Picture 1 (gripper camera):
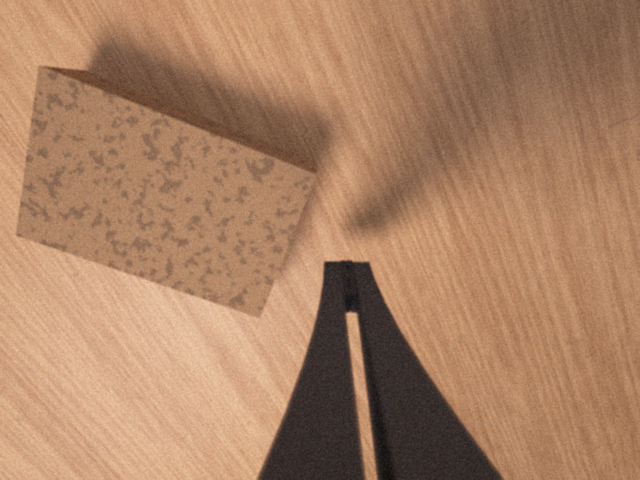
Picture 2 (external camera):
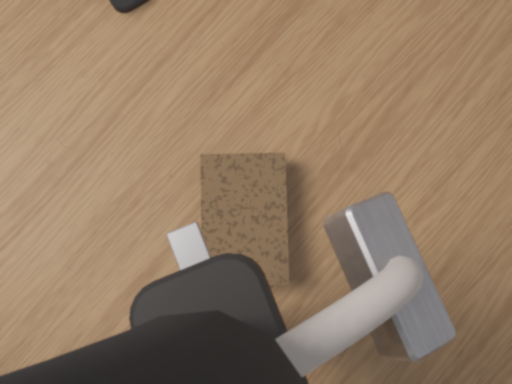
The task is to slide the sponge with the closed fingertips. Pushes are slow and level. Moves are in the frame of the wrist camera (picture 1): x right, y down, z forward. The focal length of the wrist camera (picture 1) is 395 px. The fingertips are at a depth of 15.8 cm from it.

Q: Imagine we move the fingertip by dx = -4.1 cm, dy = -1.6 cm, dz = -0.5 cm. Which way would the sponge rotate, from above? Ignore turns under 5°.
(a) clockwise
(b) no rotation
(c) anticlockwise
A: b

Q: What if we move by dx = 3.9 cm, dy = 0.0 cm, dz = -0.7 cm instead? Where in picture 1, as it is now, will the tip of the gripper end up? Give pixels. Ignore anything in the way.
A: [450, 269]

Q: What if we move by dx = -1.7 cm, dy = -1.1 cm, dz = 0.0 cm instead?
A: [303, 240]

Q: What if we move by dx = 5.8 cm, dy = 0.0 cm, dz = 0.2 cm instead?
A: [489, 267]
